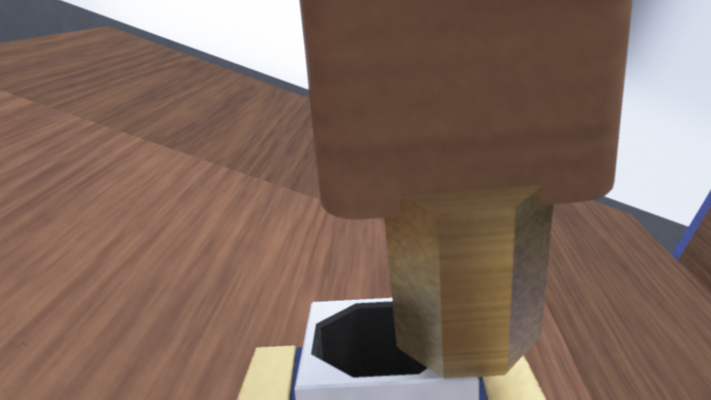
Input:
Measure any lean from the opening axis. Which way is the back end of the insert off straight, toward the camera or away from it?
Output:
Toward the camera, by 16°.
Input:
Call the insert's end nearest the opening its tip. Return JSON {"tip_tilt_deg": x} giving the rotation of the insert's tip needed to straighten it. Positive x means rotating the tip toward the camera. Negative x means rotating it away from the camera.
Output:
{"tip_tilt_deg": 16}
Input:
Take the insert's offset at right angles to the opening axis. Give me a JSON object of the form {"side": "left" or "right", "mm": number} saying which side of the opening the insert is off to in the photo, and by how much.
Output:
{"side": "right", "mm": 13.4}
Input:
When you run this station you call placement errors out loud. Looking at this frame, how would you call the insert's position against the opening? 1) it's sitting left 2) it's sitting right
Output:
2
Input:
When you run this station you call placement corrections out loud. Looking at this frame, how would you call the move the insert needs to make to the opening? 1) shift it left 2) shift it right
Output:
1
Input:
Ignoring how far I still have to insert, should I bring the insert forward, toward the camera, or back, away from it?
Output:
I should bring it back.
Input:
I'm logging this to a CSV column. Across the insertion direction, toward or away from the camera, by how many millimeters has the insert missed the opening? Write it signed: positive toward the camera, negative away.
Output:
2.6
